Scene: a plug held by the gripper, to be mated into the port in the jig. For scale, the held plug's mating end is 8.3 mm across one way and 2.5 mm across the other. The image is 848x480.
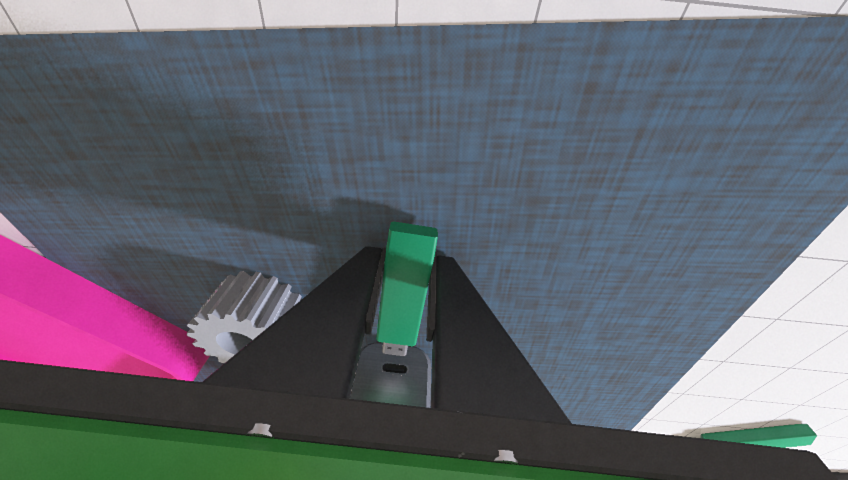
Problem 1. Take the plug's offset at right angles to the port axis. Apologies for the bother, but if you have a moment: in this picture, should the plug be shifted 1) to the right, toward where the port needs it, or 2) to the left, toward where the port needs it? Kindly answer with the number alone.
1

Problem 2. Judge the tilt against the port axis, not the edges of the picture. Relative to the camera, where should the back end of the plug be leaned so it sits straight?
Toward the camera

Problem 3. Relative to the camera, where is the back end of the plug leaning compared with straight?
Away from the camera

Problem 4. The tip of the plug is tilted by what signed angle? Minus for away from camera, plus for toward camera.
+7°
